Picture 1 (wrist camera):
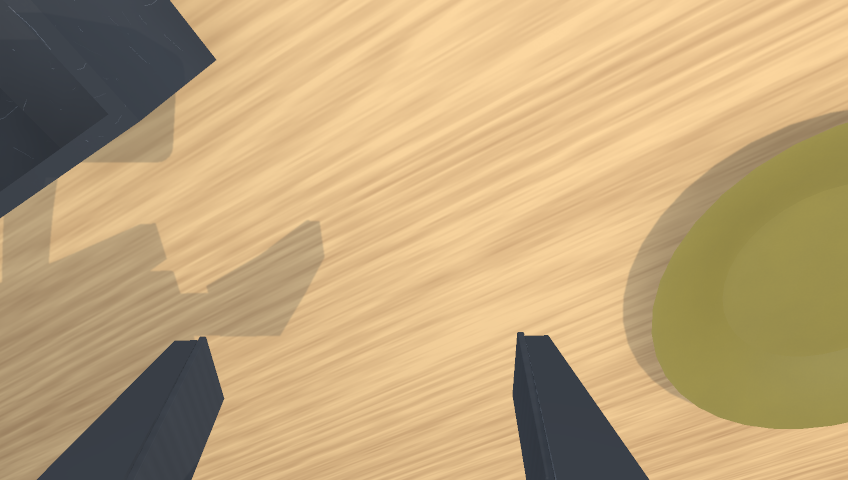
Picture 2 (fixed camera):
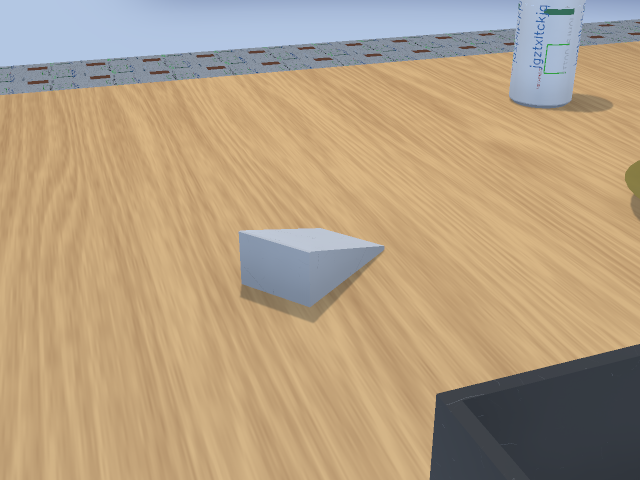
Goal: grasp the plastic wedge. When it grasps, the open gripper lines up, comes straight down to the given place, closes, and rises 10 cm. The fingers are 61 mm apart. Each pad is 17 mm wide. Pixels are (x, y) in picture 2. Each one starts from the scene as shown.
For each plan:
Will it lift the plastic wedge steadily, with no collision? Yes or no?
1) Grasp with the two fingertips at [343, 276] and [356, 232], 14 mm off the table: No
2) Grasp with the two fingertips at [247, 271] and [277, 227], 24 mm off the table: No
